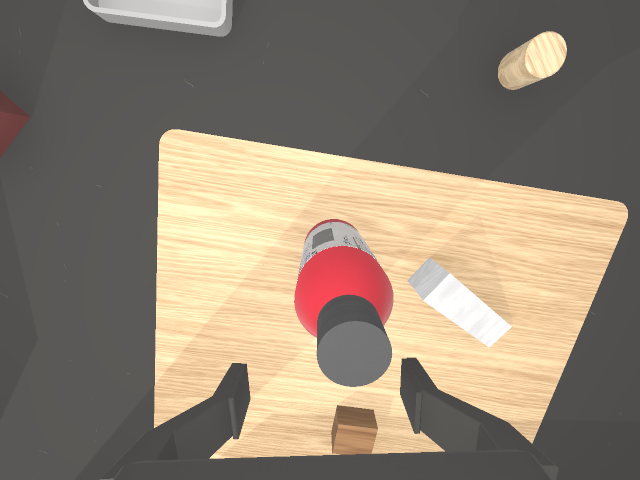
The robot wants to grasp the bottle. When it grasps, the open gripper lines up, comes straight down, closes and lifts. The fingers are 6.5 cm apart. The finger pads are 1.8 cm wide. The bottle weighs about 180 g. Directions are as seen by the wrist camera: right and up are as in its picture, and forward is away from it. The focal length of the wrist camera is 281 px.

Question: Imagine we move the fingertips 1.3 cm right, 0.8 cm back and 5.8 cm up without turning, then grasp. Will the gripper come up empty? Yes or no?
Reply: Yes

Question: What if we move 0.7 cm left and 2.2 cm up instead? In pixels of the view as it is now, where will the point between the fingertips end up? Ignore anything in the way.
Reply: (308, 326)

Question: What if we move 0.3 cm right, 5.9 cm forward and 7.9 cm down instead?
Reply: (327, 456)

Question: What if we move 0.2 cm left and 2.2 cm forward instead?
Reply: (319, 357)

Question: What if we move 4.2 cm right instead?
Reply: (423, 378)
